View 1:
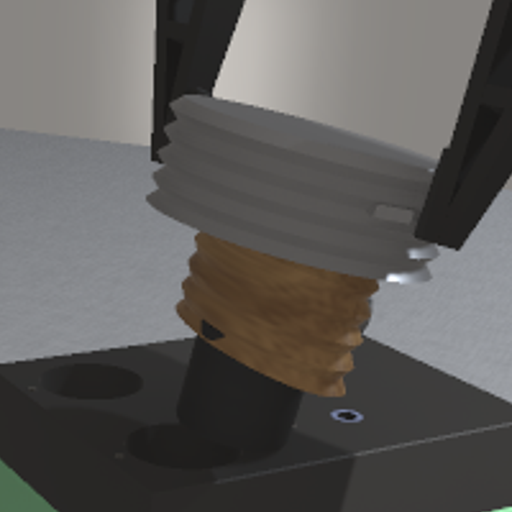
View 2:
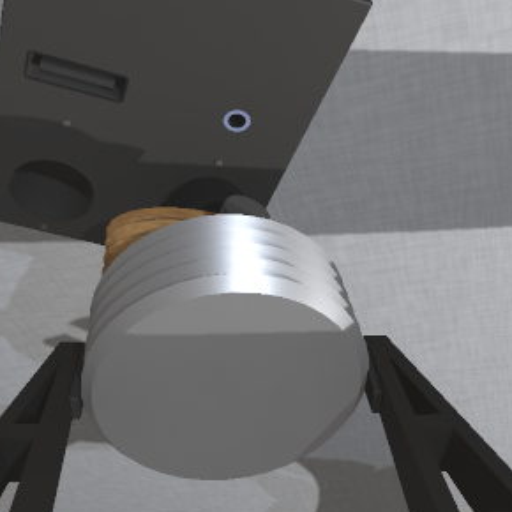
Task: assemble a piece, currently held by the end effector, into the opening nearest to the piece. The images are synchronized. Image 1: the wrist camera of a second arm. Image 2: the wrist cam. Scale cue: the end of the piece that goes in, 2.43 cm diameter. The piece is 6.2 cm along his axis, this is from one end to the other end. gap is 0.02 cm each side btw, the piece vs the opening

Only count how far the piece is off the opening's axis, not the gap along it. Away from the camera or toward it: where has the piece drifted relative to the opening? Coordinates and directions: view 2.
Toward it
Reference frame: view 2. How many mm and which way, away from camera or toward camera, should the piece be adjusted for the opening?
9.4 mm away from the camera.
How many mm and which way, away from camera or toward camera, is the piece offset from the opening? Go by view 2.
9.4 mm toward the camera.
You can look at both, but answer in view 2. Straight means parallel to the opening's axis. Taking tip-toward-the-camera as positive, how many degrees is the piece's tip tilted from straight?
-11 degrees
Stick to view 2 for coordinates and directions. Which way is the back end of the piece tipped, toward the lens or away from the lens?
Toward the lens
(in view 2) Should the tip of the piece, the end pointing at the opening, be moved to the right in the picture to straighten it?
Yes
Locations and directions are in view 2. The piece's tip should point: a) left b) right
b
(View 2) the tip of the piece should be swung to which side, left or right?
right
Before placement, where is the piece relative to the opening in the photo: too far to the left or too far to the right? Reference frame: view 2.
It's too far to the right.
